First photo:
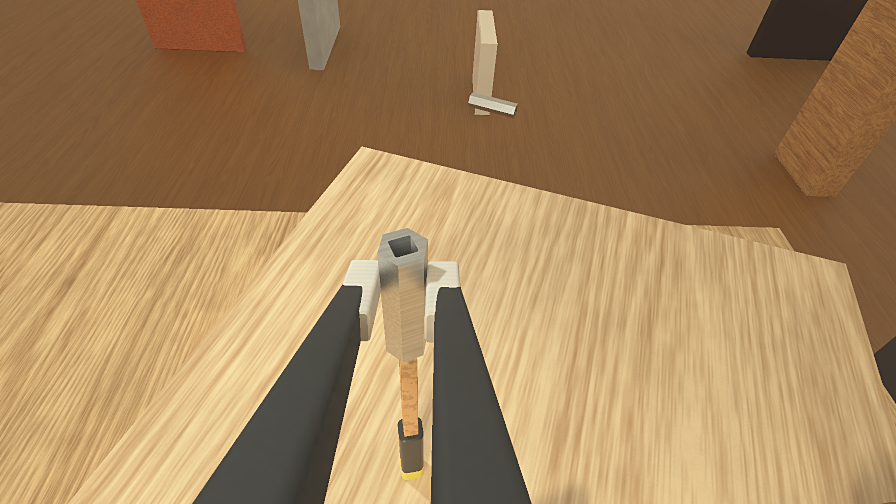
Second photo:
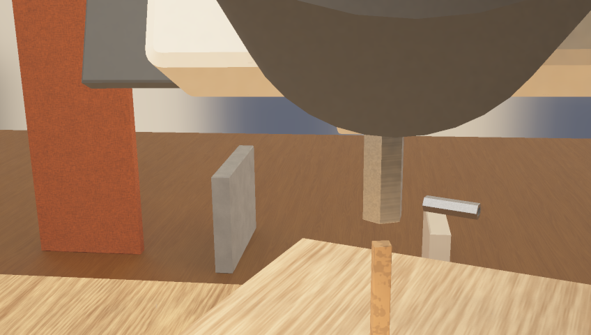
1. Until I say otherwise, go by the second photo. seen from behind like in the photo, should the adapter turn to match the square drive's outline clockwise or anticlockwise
clockwise
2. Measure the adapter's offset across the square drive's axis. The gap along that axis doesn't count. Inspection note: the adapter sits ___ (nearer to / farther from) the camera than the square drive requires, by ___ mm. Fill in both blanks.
Nearer to, 1.8 mm
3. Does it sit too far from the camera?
No.
